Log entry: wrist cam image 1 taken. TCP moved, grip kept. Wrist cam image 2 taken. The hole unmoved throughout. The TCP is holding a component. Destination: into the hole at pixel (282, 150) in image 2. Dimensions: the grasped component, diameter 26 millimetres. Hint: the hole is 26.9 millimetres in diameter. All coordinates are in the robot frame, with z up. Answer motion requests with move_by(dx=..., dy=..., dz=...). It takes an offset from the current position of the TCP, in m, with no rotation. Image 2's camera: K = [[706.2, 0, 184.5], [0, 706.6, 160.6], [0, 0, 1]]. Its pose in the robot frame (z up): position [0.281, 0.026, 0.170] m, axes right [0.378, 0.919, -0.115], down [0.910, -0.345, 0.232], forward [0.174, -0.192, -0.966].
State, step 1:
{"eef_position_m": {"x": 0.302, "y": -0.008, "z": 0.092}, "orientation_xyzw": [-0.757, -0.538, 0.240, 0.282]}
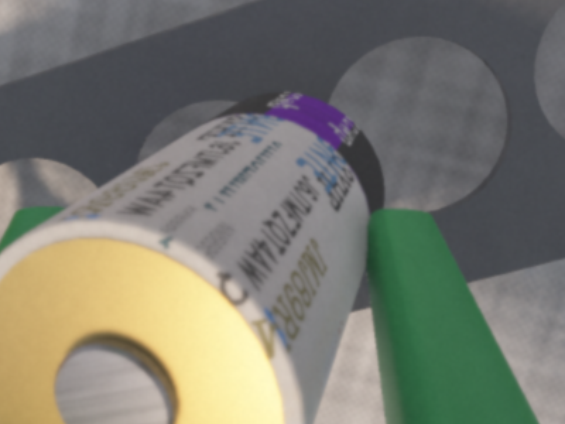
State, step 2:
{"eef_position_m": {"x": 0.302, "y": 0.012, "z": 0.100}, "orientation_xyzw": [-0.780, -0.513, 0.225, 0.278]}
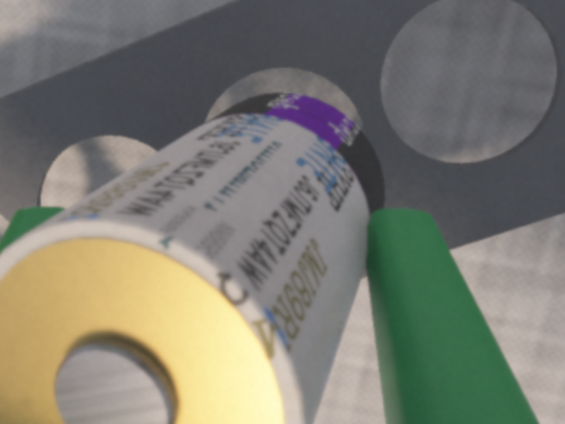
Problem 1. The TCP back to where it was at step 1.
move_by(dx=0.000, dy=-0.020, dz=-0.008)

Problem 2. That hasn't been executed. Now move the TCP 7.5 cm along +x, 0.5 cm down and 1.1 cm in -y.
move_by(dx=0.075, dy=-0.011, dz=-0.005)

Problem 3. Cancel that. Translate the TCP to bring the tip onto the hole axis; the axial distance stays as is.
move_by(dx=0.000, dy=0.000, dz=0.000)
